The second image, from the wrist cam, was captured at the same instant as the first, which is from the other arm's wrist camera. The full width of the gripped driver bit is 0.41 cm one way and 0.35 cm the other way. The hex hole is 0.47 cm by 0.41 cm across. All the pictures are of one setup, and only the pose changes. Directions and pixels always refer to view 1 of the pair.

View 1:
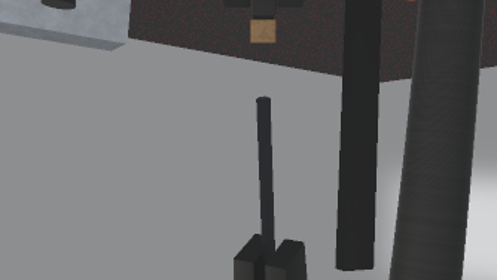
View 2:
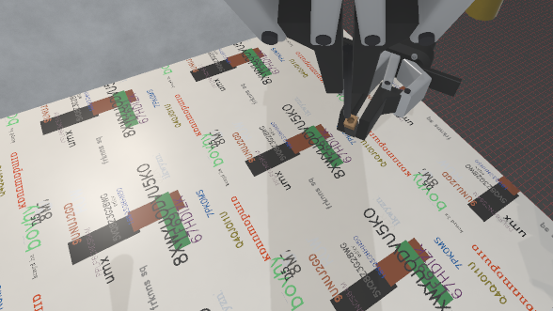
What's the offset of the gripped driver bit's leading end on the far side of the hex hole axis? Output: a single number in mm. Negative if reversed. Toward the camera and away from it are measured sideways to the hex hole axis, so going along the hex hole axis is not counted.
3.3
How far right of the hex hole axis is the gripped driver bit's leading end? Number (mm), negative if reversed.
0.0
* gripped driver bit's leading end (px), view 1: [263, 97]
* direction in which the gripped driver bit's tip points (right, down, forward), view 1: [-0.03, -0.97, -0.26]

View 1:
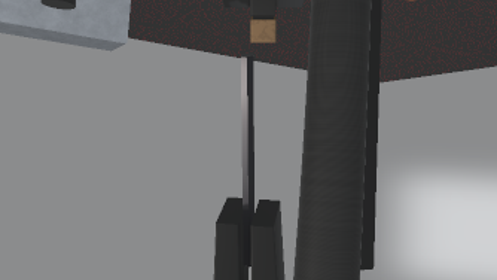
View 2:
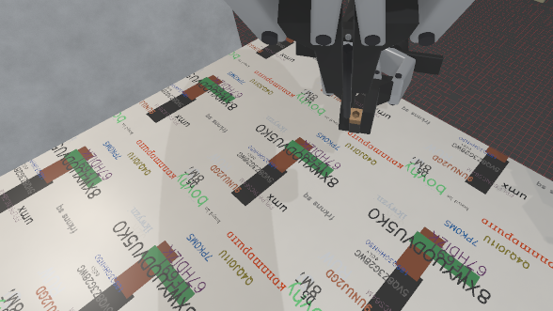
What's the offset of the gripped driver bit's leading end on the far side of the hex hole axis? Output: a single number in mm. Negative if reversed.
3.4
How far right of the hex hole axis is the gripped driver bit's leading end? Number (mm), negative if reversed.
-4.4
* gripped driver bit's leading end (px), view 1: [247, 55]
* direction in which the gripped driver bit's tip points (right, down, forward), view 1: [0.00, -0.95, -0.30]

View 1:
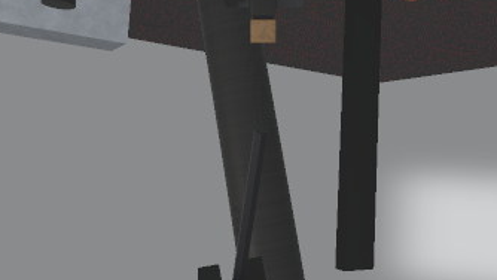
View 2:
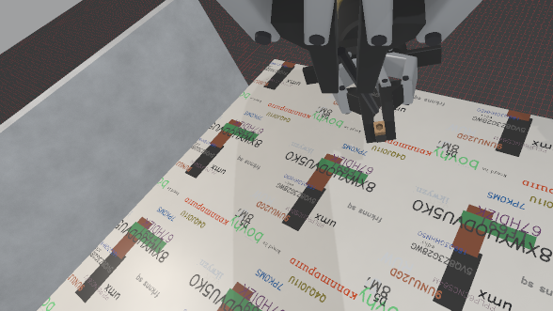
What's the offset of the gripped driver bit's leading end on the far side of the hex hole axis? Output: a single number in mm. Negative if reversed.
-1.1
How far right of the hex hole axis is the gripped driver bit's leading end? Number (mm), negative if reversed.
-0.7
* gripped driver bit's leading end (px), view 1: [260, 130]
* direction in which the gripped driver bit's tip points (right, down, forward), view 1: [0.14, -0.94, -0.30]
